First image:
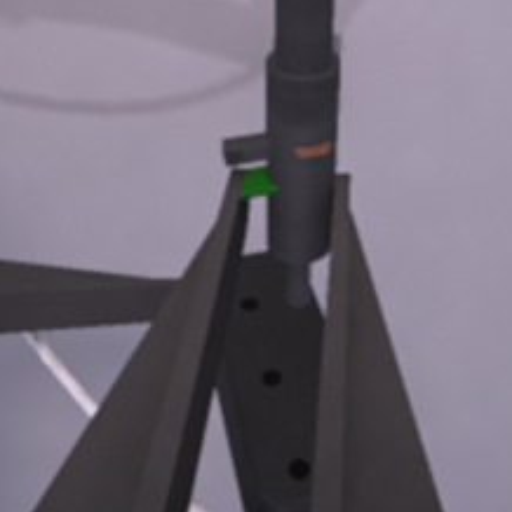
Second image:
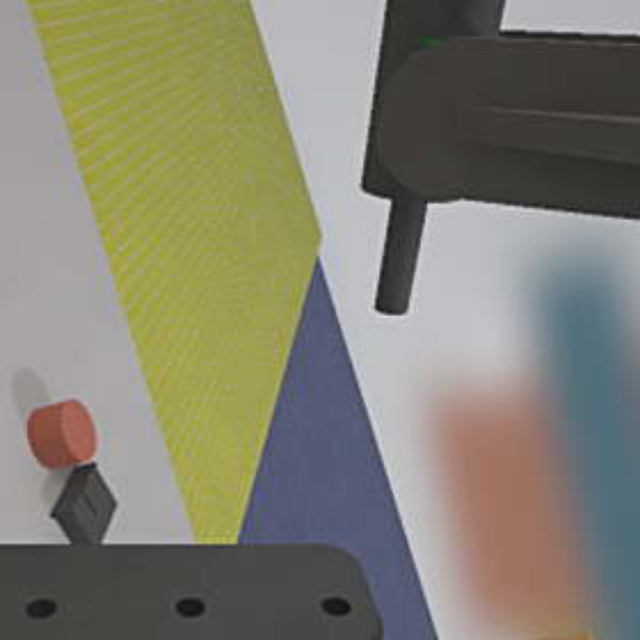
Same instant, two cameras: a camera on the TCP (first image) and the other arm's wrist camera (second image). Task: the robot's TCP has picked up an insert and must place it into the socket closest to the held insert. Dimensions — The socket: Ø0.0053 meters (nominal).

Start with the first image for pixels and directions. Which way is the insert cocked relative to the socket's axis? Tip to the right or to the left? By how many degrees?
2.1° right
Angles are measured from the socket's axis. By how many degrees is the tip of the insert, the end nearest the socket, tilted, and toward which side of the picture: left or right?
2.1° to the right
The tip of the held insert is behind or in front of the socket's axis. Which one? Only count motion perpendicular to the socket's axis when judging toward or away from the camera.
In front
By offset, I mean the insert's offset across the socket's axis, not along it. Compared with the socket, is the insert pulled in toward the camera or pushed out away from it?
Pulled in
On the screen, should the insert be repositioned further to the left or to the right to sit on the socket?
It should be repositioned further to the right.
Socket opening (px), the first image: (299, 468)
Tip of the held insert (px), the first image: (298, 299)
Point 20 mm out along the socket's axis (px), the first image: (303, 412)
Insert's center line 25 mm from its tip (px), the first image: (300, 203)
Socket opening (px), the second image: (336, 606)
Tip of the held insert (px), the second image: (390, 309)
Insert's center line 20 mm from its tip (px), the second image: (417, 155)
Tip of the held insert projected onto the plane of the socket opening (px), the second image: (339, 617)
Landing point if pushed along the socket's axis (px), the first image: (286, 471)
